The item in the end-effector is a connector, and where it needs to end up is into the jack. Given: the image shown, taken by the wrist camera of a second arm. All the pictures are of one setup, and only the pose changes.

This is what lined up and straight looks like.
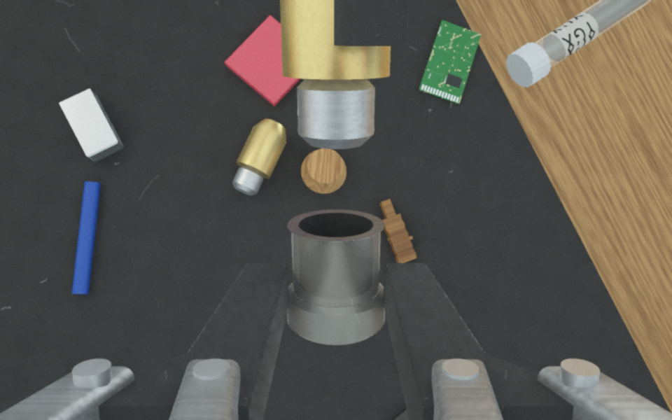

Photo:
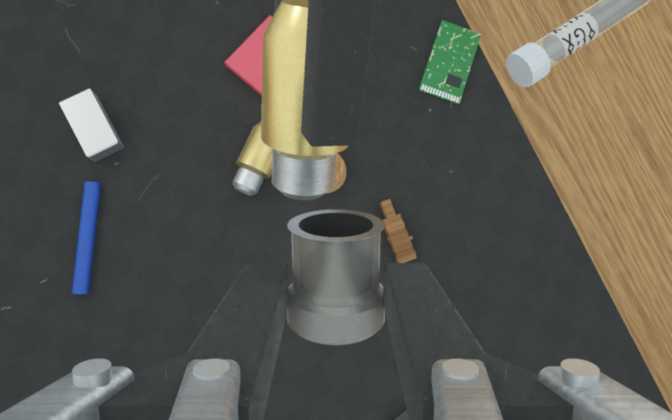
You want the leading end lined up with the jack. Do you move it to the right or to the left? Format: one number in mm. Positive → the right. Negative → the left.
8
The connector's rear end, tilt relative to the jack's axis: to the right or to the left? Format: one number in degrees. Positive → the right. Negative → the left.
4.5
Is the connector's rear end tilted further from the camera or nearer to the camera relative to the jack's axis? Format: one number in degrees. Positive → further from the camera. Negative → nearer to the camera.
-9.9

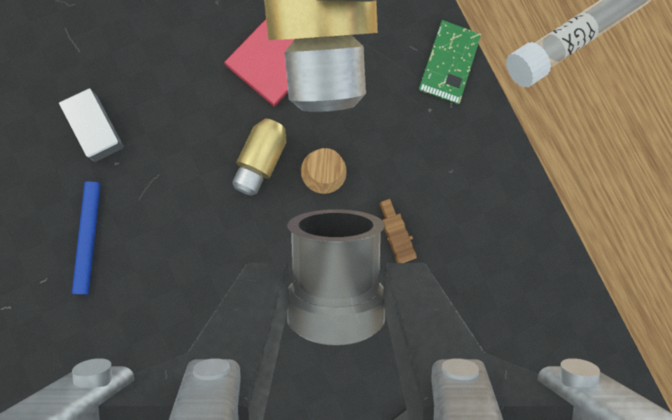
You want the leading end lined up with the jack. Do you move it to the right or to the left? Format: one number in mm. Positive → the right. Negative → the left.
2
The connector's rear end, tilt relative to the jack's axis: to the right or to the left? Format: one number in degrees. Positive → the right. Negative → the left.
-3.8
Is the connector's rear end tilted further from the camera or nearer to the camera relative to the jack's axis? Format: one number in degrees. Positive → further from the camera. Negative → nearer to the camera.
-0.1

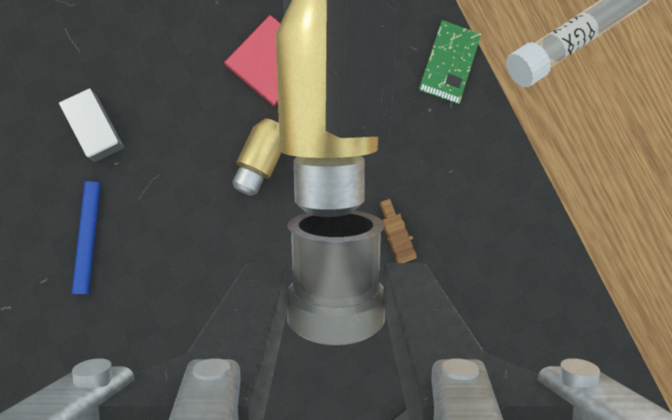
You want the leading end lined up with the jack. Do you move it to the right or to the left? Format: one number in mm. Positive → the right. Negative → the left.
1
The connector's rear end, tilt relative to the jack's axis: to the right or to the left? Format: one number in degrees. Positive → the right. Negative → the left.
-0.6
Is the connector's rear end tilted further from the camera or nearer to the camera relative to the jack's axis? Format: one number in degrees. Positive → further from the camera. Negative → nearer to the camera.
2.1

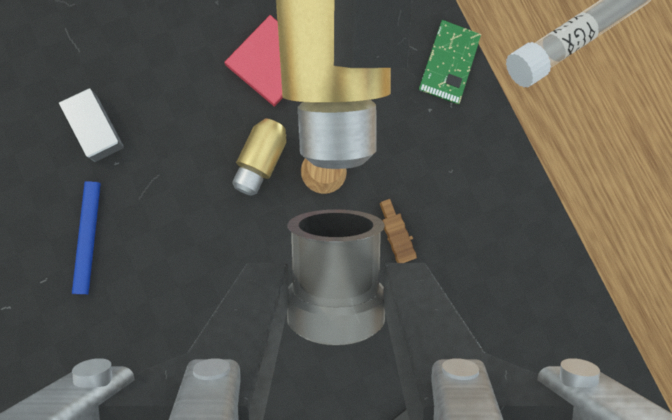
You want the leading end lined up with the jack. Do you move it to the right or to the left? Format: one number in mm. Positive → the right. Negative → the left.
-1
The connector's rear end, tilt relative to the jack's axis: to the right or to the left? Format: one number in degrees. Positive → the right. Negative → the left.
-1.9
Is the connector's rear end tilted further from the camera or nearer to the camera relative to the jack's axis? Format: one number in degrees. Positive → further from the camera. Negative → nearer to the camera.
-1.9

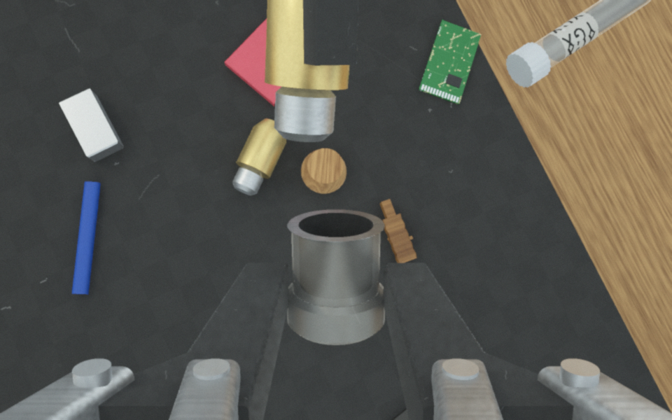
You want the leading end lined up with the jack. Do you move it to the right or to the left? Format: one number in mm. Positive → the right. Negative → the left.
8
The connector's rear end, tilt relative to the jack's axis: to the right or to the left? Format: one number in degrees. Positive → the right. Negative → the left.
4.3
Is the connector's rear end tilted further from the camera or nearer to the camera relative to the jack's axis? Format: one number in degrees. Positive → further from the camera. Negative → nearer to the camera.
0.0
